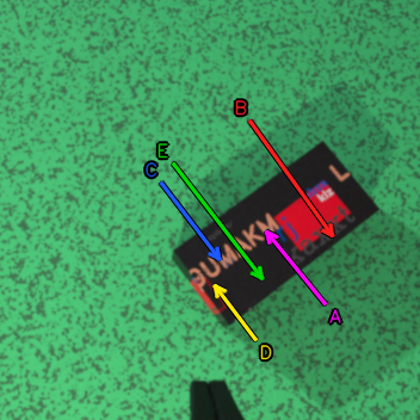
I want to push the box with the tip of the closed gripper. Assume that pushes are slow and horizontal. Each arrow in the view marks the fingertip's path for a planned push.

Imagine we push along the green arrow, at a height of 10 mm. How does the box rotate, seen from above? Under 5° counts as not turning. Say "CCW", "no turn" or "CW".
CCW
